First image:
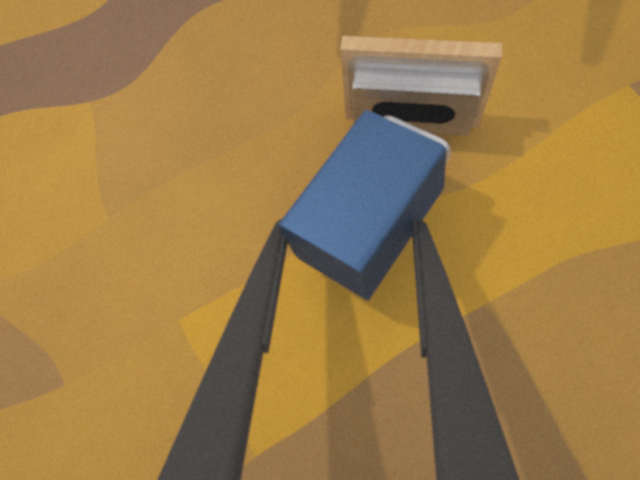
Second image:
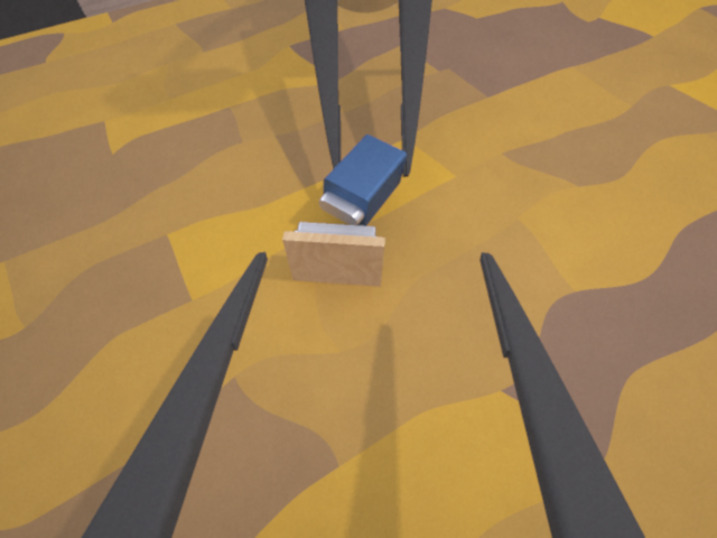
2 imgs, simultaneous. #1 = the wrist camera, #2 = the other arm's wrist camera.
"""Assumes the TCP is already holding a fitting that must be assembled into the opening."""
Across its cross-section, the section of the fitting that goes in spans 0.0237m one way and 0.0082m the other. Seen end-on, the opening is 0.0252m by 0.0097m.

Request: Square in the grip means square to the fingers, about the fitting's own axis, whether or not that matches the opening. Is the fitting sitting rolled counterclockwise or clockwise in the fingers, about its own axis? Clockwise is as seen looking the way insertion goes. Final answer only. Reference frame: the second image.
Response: counterclockwise
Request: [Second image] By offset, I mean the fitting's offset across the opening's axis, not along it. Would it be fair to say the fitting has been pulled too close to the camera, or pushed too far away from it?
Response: pulled
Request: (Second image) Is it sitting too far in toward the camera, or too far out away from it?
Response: Too far in toward the camera
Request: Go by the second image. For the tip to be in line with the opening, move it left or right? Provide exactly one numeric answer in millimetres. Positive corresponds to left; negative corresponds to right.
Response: -2
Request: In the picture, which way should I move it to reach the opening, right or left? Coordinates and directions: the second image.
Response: right
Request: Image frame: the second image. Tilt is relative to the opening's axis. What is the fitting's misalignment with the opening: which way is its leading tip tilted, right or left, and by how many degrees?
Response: Left, 27 degrees
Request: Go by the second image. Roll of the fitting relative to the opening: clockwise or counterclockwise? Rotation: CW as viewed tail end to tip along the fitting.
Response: counterclockwise
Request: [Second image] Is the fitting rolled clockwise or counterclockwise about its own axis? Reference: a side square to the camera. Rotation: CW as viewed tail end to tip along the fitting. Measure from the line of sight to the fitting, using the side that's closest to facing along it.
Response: clockwise
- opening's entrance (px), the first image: [413, 112]
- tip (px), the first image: [416, 135]
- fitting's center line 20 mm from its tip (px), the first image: [378, 188]
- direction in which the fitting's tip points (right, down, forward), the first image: [0.57, -0.78, 0.25]
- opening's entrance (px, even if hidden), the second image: [338, 237]
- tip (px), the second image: [337, 213]
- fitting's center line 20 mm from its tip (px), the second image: [358, 188]
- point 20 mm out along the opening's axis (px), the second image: [342, 207]
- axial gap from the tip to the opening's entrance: 11 mm
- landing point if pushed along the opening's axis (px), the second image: [334, 231]
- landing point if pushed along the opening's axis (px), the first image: [418, 102]
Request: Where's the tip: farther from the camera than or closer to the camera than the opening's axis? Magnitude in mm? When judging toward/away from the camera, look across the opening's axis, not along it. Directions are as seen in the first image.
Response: 5 mm closer
